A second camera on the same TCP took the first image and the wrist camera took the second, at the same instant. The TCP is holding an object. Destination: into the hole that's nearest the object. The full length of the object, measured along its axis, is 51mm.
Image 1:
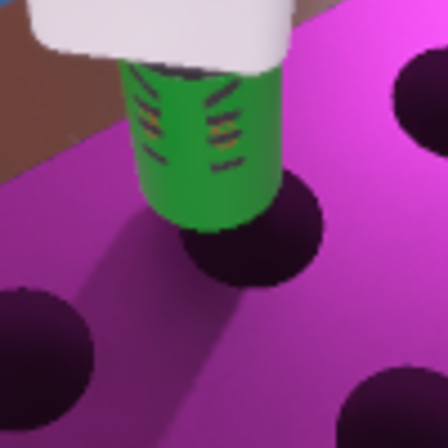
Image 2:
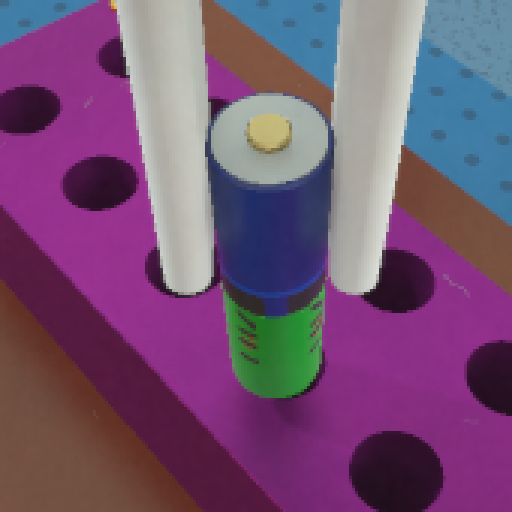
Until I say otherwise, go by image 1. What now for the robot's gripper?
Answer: Tilt the object's back end 4 degrees right and 3 degrees towards the camera, pivoting on its leading end. Move the object 4.4 mm right and 1.7 mm towards the camera. Then guide it straight in.
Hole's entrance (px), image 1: (251, 222)
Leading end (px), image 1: (210, 169)
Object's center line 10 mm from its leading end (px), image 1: (205, 110)
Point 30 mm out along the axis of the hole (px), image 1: (266, 56)
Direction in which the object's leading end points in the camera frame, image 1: [0.07, 0.56, 0.83]
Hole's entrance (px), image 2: (282, 361)
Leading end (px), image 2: (276, 359)
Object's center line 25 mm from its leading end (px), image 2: (273, 270)
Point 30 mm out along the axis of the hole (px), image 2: (289, 246)
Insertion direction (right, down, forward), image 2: [-0.02, 0.54, 0.84]
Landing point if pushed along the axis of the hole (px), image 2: (274, 383)
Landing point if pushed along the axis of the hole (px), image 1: (209, 205)
